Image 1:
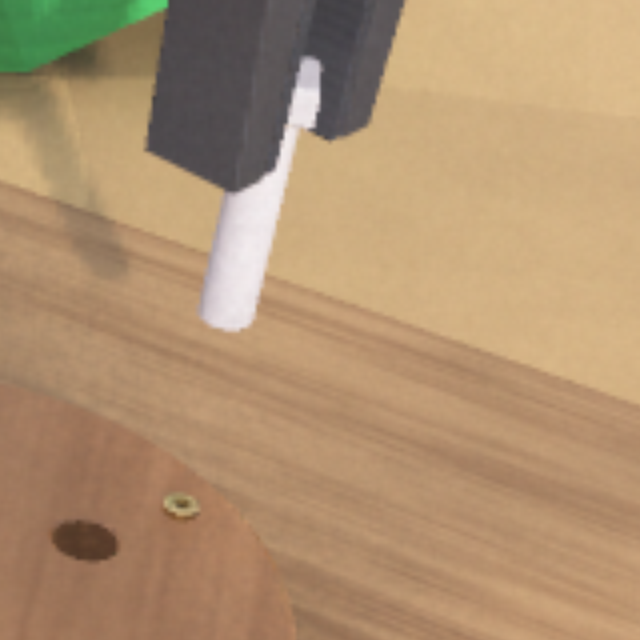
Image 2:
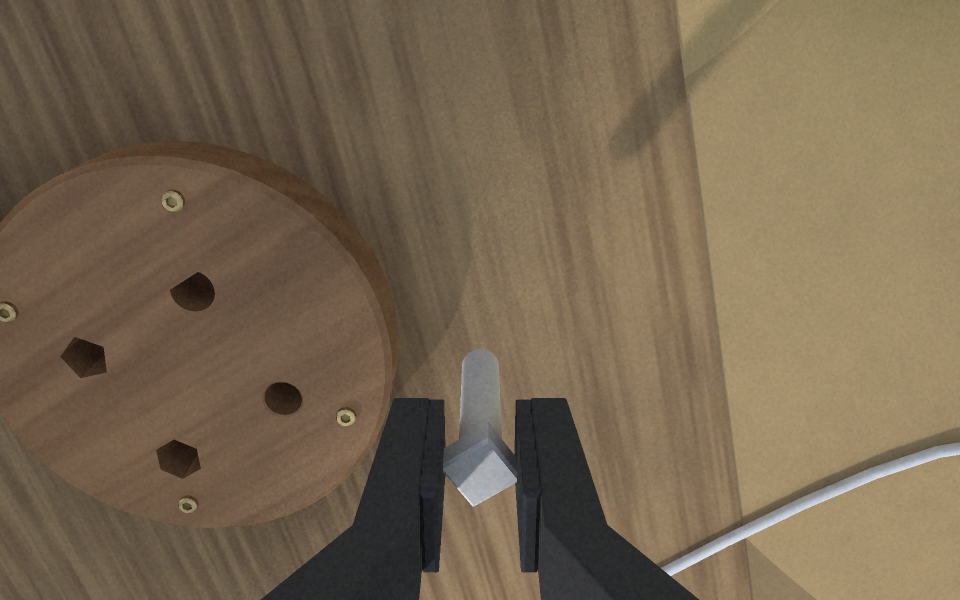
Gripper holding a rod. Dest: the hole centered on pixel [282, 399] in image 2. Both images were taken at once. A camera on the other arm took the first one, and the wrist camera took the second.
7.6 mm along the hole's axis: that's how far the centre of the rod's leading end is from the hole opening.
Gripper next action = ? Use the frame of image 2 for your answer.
Shift the rod 35.6 mm to the left and 22.3 mm further from the camera. Then slide it straight in.
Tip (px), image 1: (224, 316)
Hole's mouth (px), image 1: (85, 538)
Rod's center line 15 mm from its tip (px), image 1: (249, 212)
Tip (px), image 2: (480, 364)
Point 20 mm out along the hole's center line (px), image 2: (256, 457)
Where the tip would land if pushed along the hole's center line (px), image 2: (480, 346)
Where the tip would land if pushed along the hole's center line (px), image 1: (213, 367)
